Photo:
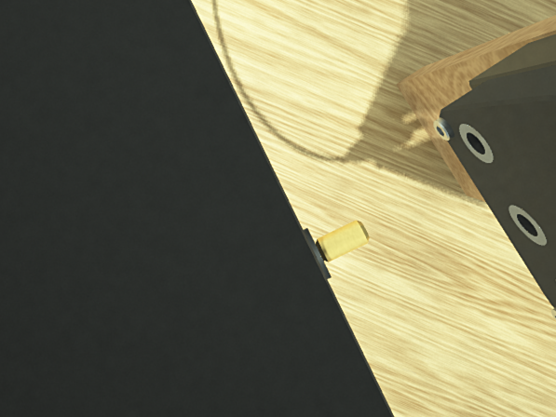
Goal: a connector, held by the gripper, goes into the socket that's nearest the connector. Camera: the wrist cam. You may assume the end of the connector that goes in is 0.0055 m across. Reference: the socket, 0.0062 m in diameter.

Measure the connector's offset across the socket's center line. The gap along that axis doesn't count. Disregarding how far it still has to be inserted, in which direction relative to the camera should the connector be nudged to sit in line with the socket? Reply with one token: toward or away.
away

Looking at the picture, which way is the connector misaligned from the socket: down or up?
Down

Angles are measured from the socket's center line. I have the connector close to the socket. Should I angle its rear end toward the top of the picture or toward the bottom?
Bottom

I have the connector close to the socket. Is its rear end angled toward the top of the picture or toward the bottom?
Top

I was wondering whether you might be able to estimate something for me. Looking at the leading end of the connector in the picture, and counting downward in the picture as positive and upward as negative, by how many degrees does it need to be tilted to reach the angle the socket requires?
-6°
